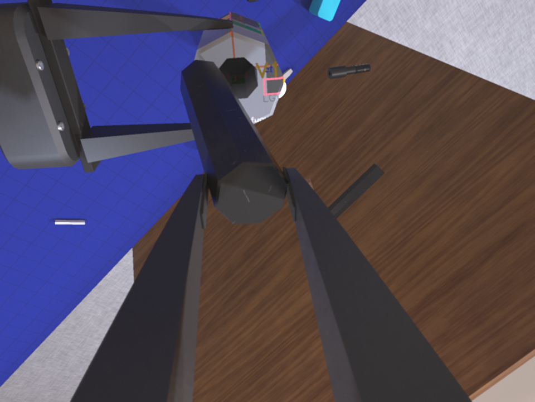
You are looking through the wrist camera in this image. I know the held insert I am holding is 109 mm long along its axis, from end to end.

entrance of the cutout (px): (237, 78)
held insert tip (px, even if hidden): (202, 82)
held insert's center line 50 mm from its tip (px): (218, 119)
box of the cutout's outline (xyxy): [216, 57, 257, 99]
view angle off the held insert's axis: 19.2°
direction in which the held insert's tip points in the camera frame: [-0.27, -0.56, 0.79]
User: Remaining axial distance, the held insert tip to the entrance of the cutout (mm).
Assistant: Unclear when looking along the axis: roughly 8 to 32 mm. A look from the side would help.
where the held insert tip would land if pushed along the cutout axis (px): (203, 76)
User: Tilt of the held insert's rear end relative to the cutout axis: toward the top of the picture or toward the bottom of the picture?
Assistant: down
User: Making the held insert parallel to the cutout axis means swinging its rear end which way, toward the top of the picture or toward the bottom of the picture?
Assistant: up
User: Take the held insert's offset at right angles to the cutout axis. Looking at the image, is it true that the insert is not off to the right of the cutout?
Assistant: Yes
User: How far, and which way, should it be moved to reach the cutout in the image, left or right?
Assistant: 18.5 mm right
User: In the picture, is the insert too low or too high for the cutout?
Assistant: It's too high in the picture.
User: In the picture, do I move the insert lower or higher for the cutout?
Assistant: Move it lower in the picture.
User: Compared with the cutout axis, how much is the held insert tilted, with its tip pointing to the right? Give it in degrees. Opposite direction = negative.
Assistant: -11.0
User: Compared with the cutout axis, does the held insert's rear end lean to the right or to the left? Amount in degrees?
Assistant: right, 11.0°
